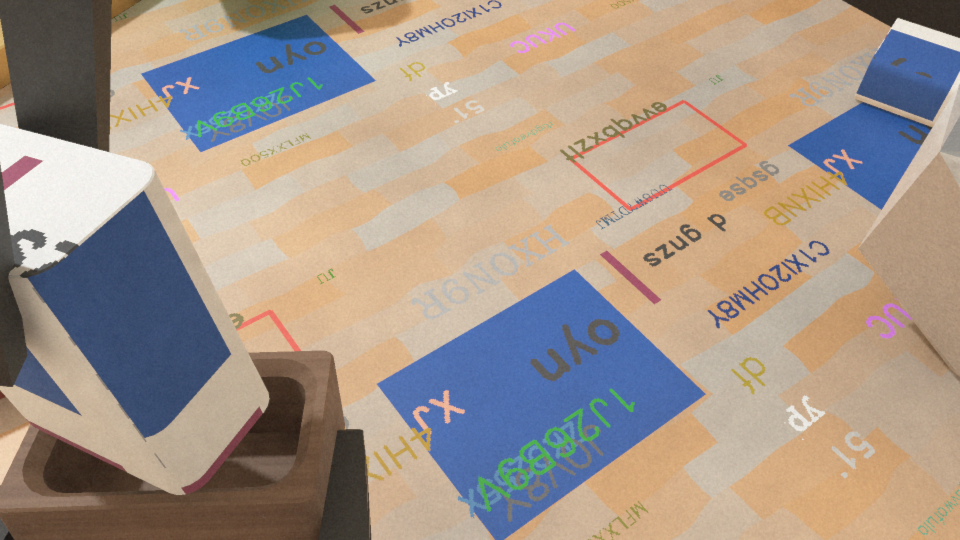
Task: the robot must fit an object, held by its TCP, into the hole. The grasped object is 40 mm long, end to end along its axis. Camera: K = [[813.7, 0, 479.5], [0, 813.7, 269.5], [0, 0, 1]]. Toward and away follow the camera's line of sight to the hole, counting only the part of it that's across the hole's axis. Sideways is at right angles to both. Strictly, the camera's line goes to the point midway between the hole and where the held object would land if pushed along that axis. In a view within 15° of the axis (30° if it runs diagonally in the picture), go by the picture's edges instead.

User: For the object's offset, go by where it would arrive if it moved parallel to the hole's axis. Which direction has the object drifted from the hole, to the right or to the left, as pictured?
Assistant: It has drifted to the left.
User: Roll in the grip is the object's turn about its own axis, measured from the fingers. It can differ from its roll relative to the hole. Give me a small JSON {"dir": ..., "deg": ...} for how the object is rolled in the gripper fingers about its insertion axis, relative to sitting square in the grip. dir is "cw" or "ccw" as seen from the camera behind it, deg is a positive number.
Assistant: {"dir": "cw", "deg": 30}
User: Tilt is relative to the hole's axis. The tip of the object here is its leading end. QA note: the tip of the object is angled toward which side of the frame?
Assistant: Right
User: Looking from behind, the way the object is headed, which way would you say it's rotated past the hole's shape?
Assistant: Clockwise.
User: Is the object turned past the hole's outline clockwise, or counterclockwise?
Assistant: clockwise
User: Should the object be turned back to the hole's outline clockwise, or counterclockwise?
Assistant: counterclockwise
